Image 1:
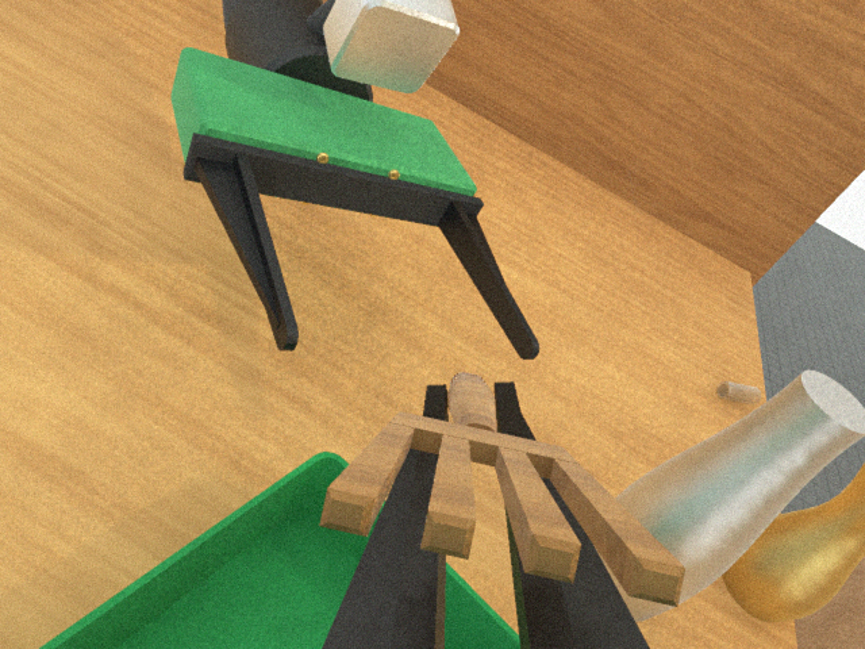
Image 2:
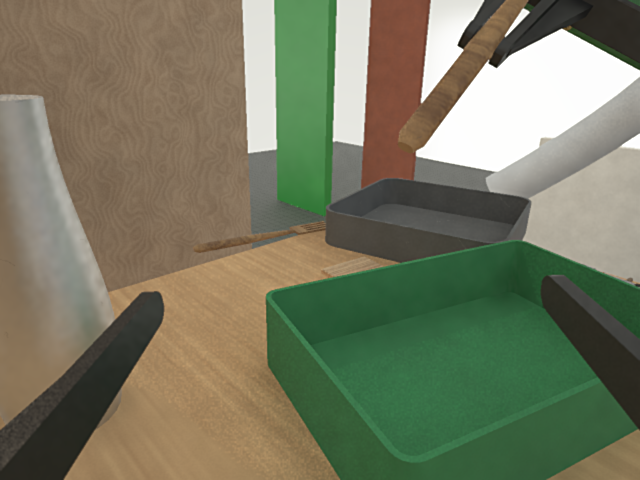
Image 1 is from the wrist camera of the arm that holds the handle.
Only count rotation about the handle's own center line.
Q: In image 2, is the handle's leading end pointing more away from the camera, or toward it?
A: toward
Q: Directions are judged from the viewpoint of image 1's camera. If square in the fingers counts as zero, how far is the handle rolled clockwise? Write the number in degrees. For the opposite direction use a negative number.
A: 14
